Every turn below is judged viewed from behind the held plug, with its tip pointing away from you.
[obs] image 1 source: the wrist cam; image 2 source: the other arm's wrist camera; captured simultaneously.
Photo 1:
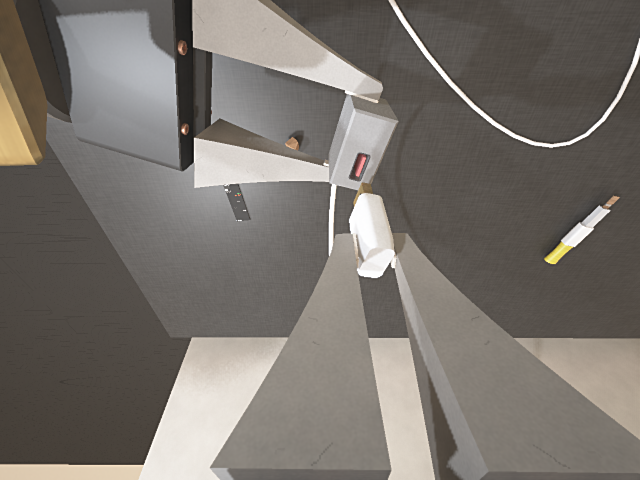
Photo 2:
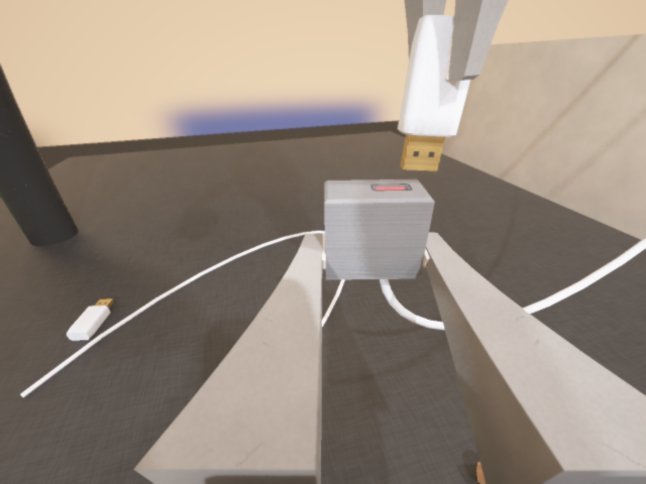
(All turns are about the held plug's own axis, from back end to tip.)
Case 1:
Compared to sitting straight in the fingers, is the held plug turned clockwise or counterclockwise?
Clockwise
